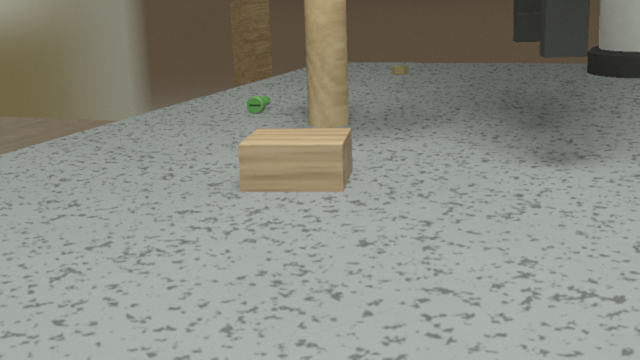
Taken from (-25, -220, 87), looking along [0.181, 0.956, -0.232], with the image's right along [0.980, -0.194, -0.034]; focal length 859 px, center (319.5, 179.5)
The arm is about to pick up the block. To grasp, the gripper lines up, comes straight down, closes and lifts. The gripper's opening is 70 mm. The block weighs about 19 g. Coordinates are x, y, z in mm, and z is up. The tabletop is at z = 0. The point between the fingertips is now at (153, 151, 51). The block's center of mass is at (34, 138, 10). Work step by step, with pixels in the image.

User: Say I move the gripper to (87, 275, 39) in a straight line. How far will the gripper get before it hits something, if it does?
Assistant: Path of the gripper's tip: (546, 47) to (346, 57)
Height above the table: 51 mm to 39 mm
Nothing is in the way.
Answer: All the way
